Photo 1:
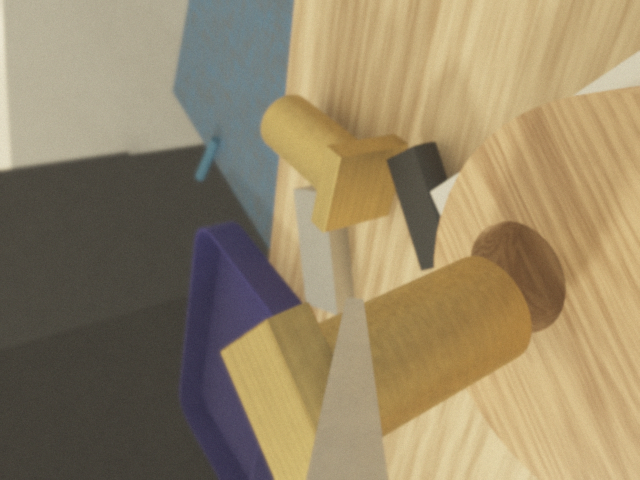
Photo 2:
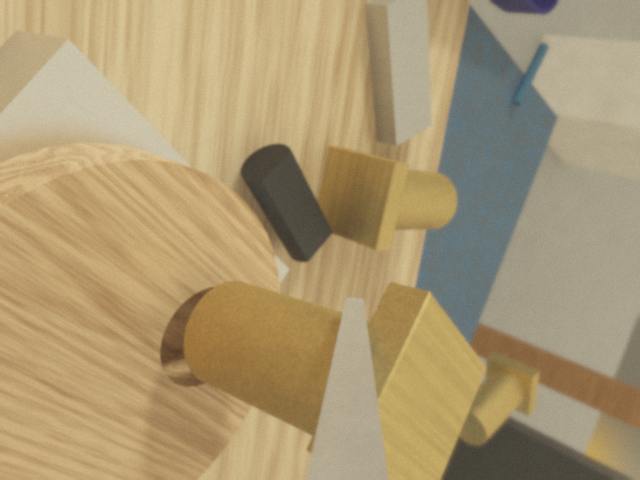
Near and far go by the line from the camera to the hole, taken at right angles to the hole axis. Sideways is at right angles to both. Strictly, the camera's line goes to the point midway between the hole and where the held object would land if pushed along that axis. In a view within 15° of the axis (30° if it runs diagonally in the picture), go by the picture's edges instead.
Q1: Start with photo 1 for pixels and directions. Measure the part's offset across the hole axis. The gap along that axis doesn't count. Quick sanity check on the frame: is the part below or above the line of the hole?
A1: Below
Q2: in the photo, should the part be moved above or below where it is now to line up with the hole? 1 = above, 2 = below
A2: 1
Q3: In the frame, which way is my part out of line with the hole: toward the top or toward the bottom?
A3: bottom
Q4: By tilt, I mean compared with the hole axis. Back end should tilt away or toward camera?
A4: toward
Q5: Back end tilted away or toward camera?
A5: away
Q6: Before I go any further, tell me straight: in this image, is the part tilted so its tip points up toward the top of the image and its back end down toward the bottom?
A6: Yes
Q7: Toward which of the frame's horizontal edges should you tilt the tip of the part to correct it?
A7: Toward the bottom edge
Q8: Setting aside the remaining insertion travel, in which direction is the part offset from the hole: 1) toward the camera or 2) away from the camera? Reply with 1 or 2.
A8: 2
